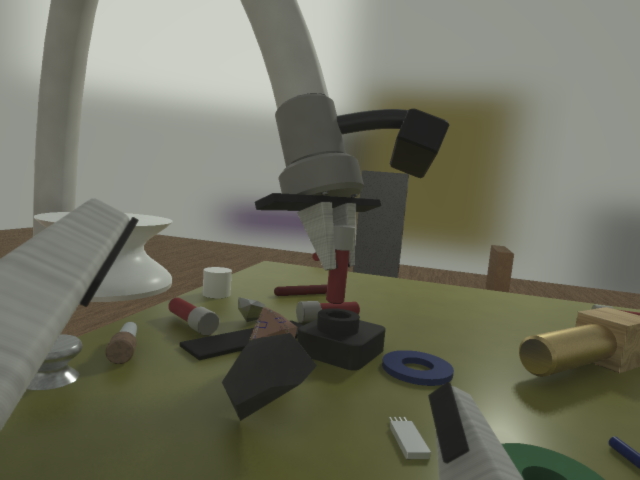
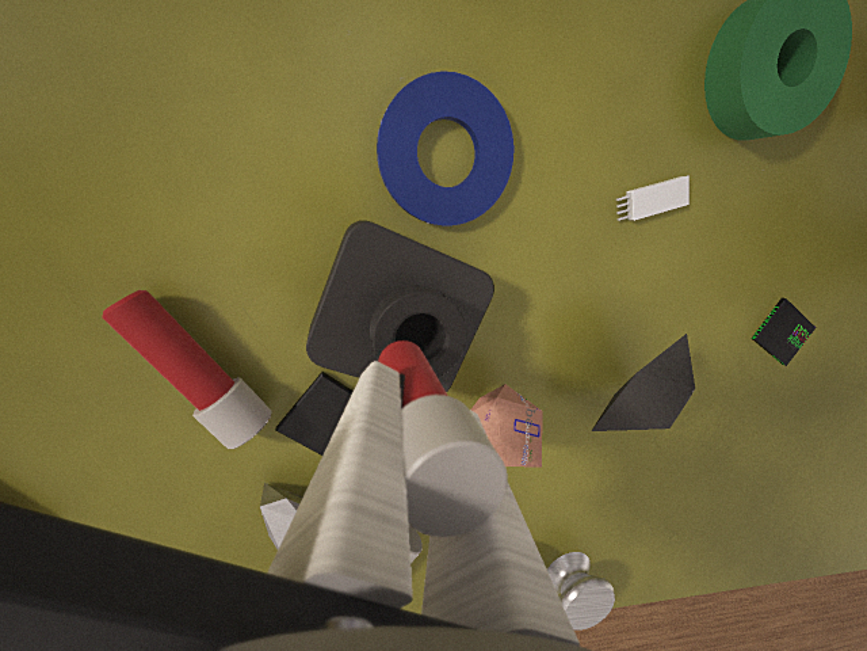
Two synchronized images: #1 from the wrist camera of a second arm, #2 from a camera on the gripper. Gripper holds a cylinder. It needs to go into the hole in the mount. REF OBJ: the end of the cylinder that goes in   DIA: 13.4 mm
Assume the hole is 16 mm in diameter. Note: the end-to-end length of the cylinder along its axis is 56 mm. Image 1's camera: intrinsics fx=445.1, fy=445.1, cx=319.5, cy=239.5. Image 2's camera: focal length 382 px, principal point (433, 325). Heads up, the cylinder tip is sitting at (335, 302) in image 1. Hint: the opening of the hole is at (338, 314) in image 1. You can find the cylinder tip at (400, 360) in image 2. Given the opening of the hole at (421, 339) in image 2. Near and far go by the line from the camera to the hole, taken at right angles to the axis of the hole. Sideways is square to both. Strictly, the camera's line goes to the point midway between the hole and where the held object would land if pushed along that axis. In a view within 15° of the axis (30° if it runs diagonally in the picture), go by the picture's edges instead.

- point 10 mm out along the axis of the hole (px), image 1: (340, 300)
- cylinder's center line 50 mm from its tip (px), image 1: (341, 233)
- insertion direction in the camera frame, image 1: [-0.08, 0.99, 0.13]
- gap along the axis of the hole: 7 mm
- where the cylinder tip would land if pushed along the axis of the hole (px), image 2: (397, 352)
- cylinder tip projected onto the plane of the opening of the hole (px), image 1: (334, 310)

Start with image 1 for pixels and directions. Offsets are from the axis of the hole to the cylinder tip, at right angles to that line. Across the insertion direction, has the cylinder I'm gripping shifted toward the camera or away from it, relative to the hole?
It has shifted away from the camera.

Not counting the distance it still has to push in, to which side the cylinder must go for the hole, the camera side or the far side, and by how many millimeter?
To the camera side, 8 mm.

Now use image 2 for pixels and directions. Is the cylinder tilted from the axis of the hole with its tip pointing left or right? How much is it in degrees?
right, 0.1 deg

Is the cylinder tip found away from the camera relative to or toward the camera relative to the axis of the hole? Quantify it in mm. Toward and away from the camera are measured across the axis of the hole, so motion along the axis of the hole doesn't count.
0 mm

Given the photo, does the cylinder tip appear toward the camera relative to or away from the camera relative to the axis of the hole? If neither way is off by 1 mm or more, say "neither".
neither
